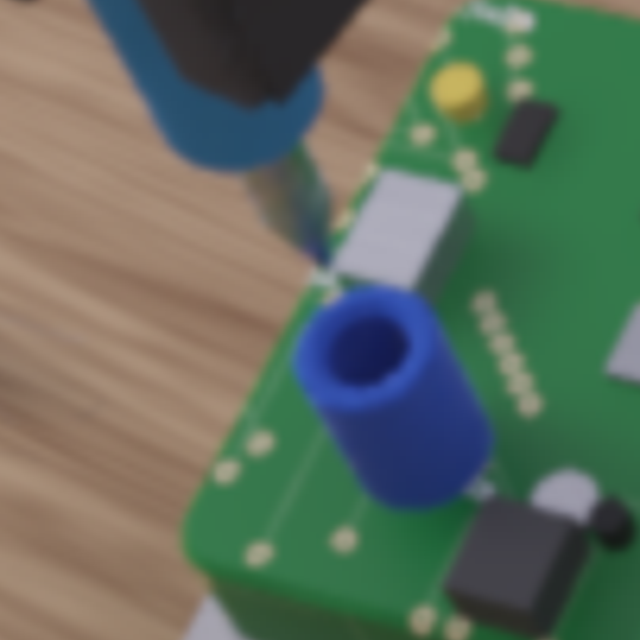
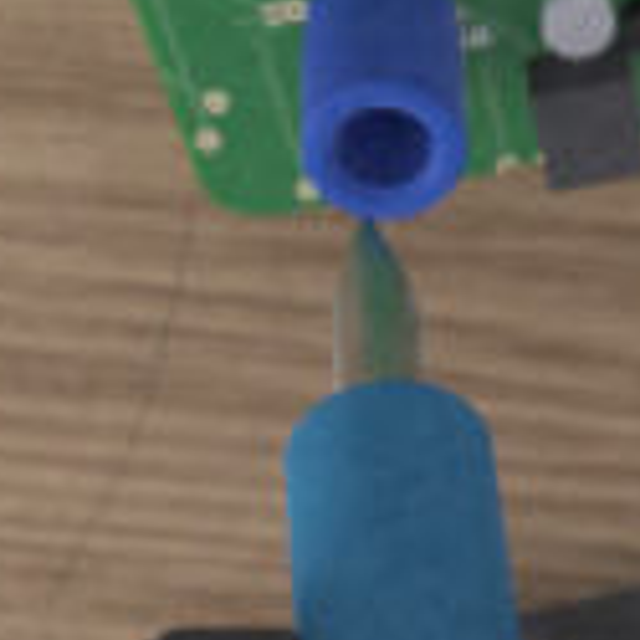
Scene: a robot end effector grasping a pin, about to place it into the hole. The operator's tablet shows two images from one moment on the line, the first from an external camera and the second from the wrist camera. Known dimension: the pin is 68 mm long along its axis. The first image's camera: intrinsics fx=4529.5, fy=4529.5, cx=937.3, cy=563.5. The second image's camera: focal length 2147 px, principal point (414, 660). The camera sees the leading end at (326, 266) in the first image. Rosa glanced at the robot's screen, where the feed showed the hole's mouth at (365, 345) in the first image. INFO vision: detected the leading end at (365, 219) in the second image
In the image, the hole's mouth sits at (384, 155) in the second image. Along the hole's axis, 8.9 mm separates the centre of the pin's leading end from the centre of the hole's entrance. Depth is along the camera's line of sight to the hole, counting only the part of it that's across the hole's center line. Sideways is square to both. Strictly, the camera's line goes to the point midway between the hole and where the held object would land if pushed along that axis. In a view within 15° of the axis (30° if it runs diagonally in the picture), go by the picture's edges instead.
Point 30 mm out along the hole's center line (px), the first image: (244, 129)
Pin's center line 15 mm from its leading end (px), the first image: (273, 162)
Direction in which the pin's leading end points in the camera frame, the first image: [0.16, 0.47, 0.87]
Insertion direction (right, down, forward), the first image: [0.20, 0.50, 0.84]
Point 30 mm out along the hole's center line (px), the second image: (389, 441)
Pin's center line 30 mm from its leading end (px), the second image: (396, 532)
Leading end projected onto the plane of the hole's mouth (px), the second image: (364, 142)
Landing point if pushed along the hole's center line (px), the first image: (361, 327)
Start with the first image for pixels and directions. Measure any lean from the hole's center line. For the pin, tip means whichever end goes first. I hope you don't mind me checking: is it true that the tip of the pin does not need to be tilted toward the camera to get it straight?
No
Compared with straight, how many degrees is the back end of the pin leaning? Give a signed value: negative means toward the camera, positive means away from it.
-3°
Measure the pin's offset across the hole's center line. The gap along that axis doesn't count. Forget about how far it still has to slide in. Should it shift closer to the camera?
Yes
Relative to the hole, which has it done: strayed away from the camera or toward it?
away
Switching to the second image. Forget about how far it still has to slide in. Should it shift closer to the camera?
No
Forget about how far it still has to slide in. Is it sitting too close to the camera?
Yes
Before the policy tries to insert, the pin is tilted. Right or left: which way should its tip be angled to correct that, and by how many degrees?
Right, 3 degrees
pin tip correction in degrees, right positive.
3
